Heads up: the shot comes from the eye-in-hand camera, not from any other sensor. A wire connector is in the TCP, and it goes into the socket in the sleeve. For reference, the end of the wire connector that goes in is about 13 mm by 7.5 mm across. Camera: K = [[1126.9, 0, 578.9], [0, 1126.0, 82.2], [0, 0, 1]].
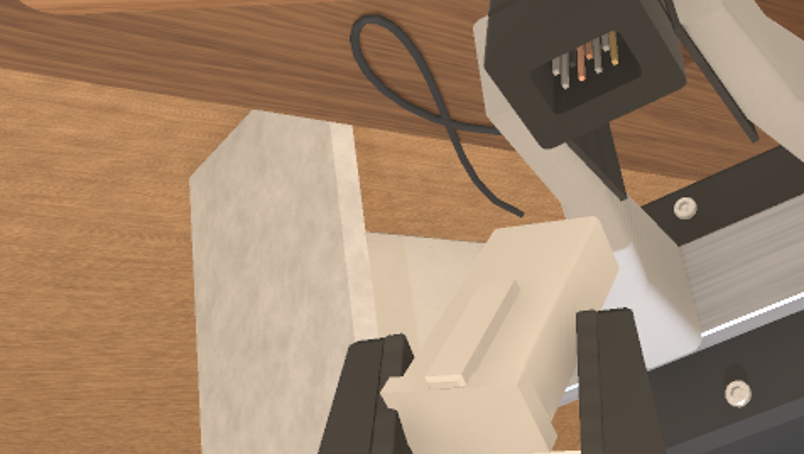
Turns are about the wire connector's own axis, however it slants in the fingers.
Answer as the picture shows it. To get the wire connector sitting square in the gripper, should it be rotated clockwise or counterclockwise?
clockwise
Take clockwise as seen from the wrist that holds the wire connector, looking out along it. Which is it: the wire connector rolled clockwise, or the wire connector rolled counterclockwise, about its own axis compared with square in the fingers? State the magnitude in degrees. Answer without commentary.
counterclockwise, 12°
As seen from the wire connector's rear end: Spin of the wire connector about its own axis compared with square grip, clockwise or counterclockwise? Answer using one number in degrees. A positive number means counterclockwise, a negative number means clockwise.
12
